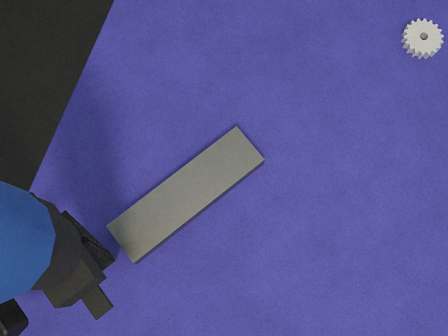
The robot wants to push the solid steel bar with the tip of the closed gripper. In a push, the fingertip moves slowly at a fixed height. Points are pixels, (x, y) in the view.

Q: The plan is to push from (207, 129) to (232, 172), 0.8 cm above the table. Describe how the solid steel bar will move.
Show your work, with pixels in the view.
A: In the view, it goes mostly down.
The center of mass is at (188, 193).
The push's line passes right of the center of mass.
Pushing down, right of the center of mass, turns it clockwise.
Answer: It slides, and turns clockwise by about 25° (seen from above).
